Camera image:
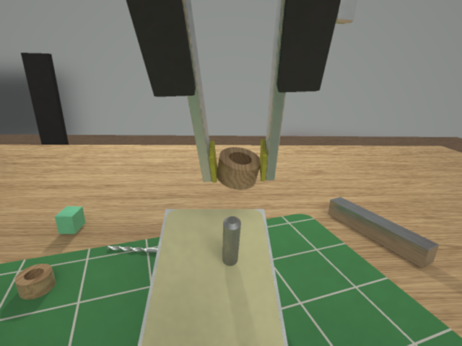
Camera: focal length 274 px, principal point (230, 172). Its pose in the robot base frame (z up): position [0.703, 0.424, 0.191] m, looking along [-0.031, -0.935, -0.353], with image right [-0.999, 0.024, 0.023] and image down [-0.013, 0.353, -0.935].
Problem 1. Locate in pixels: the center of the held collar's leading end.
(236, 177)
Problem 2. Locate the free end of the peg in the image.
(232, 220)
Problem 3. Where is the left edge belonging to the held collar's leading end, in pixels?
(216, 174)
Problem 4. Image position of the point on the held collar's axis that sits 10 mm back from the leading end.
(239, 162)
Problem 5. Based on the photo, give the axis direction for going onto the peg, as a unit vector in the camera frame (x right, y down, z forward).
[-0.04, 0.77, 0.63]
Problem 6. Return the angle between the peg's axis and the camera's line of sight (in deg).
41 degrees
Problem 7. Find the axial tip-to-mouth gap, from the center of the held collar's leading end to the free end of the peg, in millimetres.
4.0 mm
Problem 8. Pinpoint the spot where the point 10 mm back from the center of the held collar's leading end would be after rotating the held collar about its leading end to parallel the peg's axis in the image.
(237, 163)
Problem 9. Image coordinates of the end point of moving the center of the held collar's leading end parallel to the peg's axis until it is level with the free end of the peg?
(235, 182)
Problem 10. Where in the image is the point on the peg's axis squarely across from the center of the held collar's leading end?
(232, 214)
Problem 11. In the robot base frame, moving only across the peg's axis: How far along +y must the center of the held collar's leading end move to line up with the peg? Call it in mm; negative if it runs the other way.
26.5
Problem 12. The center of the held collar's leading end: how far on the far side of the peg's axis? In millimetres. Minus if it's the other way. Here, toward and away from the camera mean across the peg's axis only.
28.0
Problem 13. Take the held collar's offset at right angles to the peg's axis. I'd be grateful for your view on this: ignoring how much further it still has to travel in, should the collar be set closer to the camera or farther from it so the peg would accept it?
closer
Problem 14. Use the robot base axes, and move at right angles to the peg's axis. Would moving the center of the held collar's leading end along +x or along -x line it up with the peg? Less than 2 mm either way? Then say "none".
+x
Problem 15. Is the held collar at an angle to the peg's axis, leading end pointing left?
yes
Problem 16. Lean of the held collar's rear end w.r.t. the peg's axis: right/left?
right
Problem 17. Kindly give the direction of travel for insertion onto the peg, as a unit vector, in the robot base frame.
[0.01, -0.32, -0.95]
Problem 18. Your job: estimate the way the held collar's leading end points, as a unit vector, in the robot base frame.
[0.14, -0.25, -0.96]
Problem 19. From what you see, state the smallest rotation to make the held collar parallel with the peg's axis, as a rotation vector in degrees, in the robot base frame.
[-4, 7, -2]
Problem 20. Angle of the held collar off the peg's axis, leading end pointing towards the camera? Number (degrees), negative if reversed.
4
